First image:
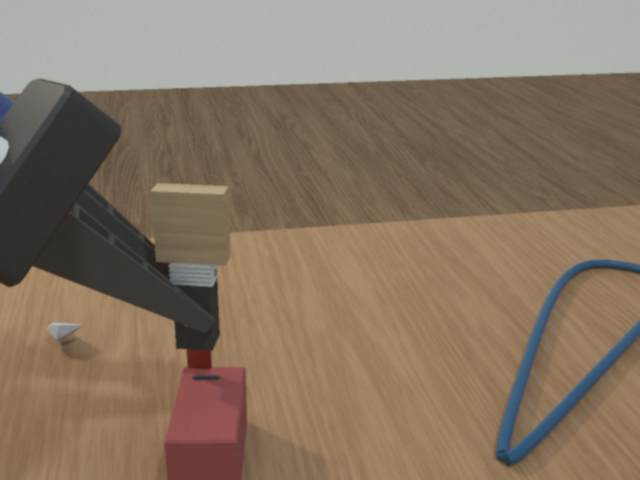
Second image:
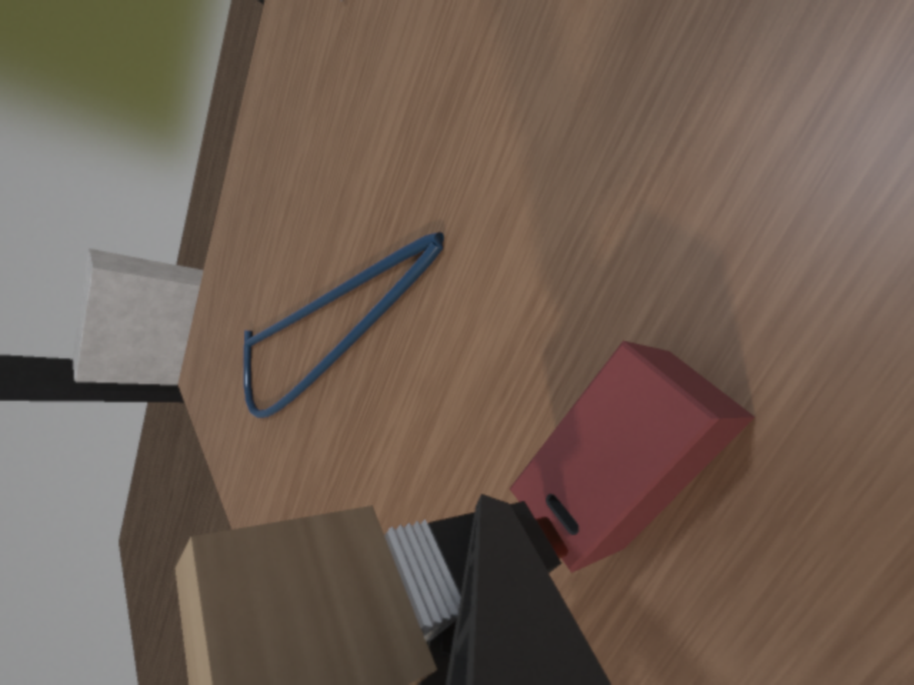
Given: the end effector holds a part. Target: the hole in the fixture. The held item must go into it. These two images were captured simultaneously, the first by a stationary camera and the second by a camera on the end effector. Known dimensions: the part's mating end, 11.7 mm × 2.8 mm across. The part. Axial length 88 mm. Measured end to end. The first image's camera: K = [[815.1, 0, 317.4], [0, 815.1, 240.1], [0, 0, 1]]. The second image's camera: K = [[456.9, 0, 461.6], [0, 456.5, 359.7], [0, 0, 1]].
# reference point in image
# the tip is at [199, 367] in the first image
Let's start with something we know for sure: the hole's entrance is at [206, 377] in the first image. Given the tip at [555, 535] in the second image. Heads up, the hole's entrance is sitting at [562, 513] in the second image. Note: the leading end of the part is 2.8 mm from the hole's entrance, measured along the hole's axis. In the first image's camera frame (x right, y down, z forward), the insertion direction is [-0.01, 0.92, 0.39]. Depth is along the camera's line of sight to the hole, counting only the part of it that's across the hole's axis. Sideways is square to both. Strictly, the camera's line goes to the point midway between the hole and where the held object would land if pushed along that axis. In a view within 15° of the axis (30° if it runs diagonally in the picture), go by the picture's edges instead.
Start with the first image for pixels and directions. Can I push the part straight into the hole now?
Not yet. Turn the part 7° counterclockwise, as seen from its back end. Shift the part 2.7 mm right and 4.8 mm closer to the camera. Then push it straight in.
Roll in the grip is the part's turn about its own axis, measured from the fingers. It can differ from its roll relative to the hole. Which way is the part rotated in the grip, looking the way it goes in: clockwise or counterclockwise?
clockwise
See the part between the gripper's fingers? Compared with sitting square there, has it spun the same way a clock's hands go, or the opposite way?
It has spun the same way as a clock's hands, by 20°.
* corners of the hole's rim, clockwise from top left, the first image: [193, 375], [219, 375], [218, 379], [193, 379]
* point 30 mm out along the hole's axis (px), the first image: [203, 320]
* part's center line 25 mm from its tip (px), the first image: [197, 320]
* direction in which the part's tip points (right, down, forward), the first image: [-0.01, 0.92, 0.39]
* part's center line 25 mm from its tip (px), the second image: [494, 556]
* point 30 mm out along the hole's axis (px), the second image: [490, 534]
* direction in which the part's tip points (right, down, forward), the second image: [0.71, 0.08, 0.70]
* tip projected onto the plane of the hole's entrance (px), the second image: [560, 533]
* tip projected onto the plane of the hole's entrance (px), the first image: [200, 372]
